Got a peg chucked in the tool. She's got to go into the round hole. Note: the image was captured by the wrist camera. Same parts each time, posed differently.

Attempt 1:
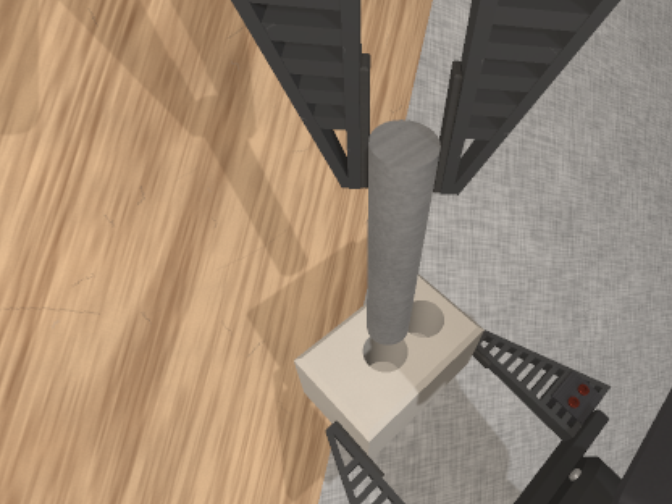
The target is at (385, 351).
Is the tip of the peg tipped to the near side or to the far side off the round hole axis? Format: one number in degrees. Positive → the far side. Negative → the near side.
0
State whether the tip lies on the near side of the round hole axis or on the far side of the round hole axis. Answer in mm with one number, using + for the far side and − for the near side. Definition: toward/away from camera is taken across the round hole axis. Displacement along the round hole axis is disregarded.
0.0
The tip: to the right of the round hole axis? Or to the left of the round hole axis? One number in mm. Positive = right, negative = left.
0.0
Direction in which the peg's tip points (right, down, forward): [-0.08, 0.55, 0.83]
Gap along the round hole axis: 20.1 mm

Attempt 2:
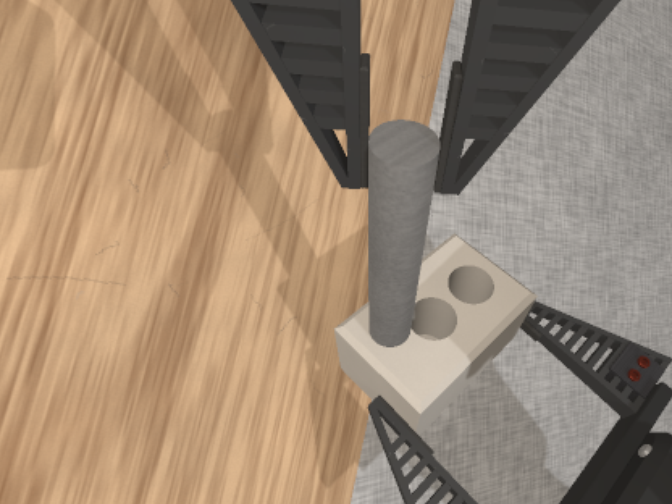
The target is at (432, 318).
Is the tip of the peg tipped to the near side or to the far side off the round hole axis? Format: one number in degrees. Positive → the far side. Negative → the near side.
-1
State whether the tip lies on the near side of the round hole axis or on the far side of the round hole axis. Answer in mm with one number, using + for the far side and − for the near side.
-6.3
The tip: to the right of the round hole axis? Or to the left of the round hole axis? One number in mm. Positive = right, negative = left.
-14.3
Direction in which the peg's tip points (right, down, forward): [-0.07, 0.56, 0.82]
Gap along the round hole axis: 0.3 mm

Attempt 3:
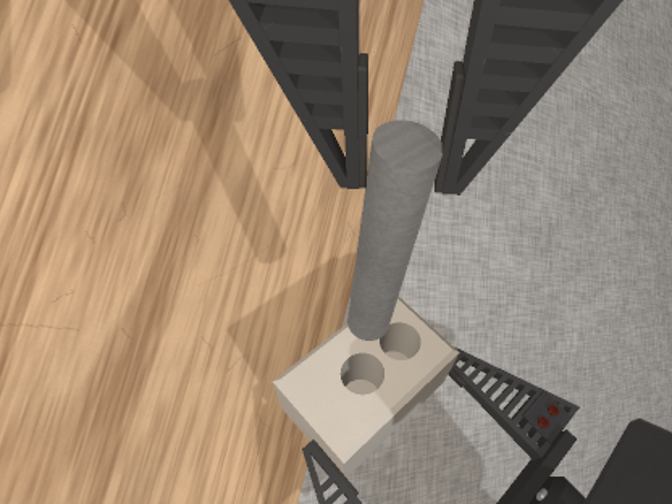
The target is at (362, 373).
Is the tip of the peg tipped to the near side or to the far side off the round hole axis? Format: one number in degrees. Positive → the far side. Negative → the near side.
1
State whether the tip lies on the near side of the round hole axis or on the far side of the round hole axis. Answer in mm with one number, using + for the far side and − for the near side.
6.7
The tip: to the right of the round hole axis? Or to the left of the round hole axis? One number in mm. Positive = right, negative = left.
0.3
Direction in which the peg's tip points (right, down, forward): [-0.18, 0.53, 0.83]
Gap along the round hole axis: 30.4 mm

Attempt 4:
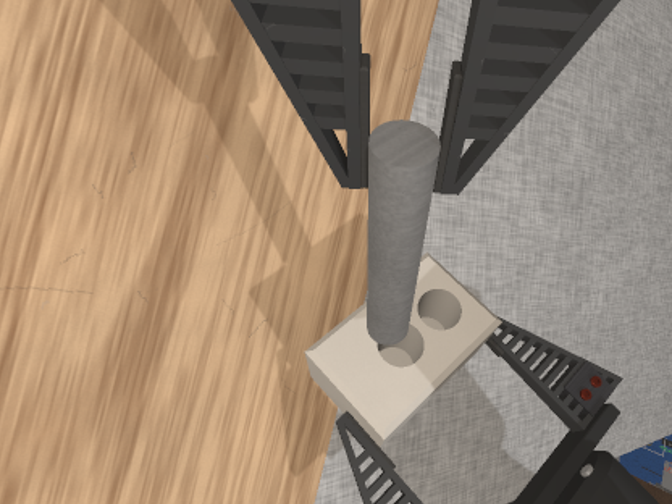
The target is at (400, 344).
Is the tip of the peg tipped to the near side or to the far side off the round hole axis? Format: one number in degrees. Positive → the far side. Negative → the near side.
-6
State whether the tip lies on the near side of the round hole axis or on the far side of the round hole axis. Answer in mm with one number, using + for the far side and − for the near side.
1.0
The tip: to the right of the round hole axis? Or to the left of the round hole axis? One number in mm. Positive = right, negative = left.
-6.2
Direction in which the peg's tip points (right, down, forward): [-0.08, 0.55, 0.83]
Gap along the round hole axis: 11.0 mm

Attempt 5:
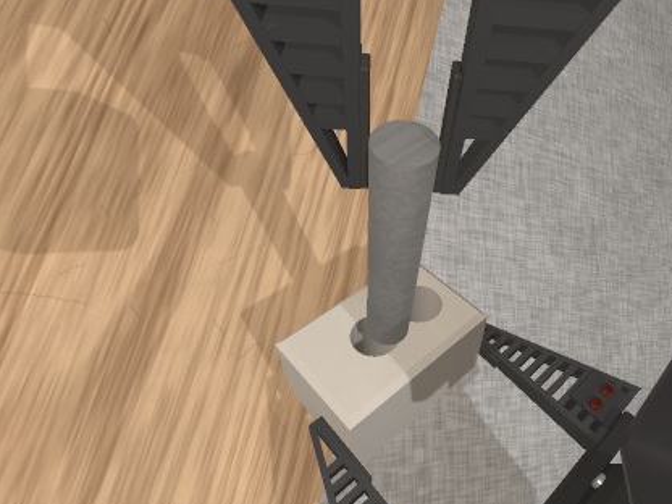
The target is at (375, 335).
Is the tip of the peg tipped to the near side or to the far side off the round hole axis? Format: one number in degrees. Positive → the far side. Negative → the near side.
8
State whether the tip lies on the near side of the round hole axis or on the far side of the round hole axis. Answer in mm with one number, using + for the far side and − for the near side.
1.7
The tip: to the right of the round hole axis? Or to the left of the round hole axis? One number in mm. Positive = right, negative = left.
4.5
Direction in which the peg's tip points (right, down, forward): [-0.08, 0.55, 0.83]
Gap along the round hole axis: 2.5 mm

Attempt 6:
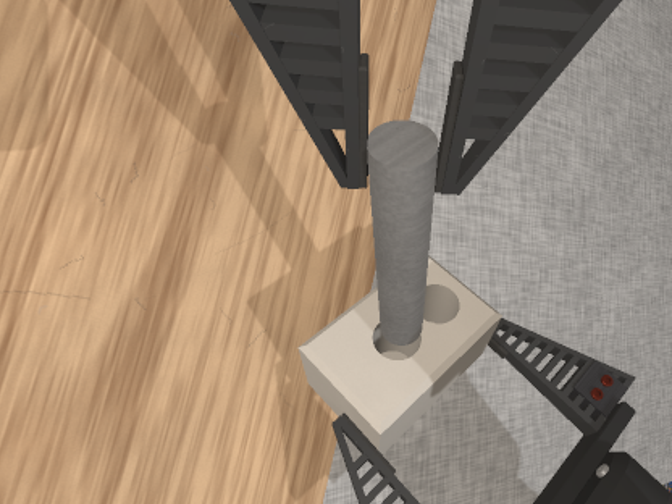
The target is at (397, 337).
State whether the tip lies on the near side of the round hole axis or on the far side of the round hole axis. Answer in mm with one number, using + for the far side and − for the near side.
1.4
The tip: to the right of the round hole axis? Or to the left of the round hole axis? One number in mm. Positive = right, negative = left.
1.0
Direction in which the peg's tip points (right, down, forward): [-0.02, 0.55, 0.83]
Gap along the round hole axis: 6.0 mm
